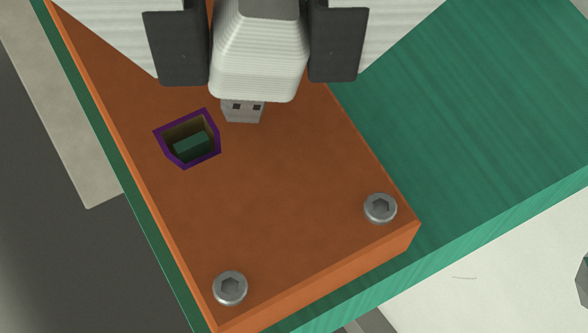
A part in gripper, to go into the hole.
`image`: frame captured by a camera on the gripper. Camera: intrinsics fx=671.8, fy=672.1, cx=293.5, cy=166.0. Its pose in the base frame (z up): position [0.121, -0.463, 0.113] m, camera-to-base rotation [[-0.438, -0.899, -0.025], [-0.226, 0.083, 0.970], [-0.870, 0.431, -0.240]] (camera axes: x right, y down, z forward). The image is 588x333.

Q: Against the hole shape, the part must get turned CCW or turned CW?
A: CCW

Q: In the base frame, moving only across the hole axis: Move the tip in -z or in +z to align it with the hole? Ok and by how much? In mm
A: +z, 10.7 mm

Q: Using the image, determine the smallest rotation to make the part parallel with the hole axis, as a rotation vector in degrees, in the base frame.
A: [-8, -3, 4]

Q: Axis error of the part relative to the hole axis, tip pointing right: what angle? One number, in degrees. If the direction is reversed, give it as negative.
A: -9.2

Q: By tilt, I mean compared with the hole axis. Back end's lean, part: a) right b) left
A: a

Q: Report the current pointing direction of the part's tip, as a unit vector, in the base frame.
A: [-0.33, 0.93, 0.15]

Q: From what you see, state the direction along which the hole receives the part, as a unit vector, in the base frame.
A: [-0.40, 0.92, 0.00]

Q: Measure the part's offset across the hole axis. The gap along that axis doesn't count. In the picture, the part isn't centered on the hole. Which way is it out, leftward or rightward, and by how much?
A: Rightward, 10.2 mm

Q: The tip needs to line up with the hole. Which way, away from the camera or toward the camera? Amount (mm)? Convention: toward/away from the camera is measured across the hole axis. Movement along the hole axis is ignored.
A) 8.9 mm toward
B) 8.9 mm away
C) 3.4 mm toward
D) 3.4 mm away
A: C

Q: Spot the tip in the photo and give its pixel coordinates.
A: x=242, y=105

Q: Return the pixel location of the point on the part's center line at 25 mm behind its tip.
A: x=263, y=19

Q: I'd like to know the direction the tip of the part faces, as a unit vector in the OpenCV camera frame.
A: [-0.19, 0.44, 0.88]

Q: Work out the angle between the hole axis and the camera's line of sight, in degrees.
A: 28.7 degrees

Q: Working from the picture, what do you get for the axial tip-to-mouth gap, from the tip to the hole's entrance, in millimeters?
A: 3.9 mm

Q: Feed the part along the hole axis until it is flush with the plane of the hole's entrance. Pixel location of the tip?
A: x=243, y=116

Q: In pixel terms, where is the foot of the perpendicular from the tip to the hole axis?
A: x=188, y=129

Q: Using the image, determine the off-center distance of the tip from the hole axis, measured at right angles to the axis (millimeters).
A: 10.7 mm
